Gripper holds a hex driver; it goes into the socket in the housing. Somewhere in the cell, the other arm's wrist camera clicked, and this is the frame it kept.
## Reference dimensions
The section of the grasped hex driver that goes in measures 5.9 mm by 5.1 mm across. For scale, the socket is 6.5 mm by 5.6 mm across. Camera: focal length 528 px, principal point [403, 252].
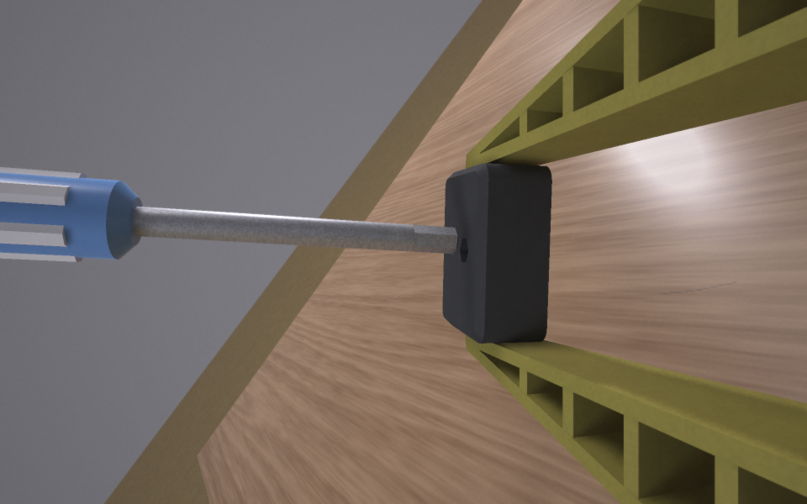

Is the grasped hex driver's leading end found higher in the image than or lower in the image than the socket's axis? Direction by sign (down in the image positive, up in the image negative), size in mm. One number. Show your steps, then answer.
Tip at [455, 240], socket at [463, 250]
Gap along the axis ≈ 2.8 mm
Pushed straight in, it lands at [467, 241]
Its miss has a component of 9.6 px up in the image
Scale that way ≈ 4.43 px/mm
Offset = 9.6 / 4.43 = 2.2 mm
Final answer: -2.2

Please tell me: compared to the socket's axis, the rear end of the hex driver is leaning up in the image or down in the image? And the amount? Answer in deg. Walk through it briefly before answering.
Tip at [455, 240]
50 mm back along its center line: [219, 226]
If it were straight, that would be at [219, 237]
The difference has a component of 11.5 px up in the image
At about 4.9 px/mm, that's 11.5 / 4.9 = 2.3 mm
Its rear end leans asin(2.3 / 50) = 3° that way, so its tip points down in the image
Final answer: up, 3°

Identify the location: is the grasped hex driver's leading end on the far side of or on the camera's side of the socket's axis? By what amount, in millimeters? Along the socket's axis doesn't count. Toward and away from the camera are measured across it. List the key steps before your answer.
Tip at [455, 240], socket at [463, 250]
Gap along the axis ≈ 2.8 mm
Pushed straight in, it lands at [467, 241]
Its miss has a component of 3.6 px towards the camera
Scale that way ≈ 1.37 px/mm
Offset = 3.6 / 1.37 = 2.6 mm
Final answer: camera's side, 2.6 mm

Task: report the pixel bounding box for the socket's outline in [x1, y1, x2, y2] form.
[459, 238, 468, 263]

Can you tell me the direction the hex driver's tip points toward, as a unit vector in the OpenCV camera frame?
[0.98, 0.05, 0.19]

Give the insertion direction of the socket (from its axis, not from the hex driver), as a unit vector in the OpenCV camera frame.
[0.98, 0.01, 0.19]

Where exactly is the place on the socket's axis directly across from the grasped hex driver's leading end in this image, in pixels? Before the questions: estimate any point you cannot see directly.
[451, 250]
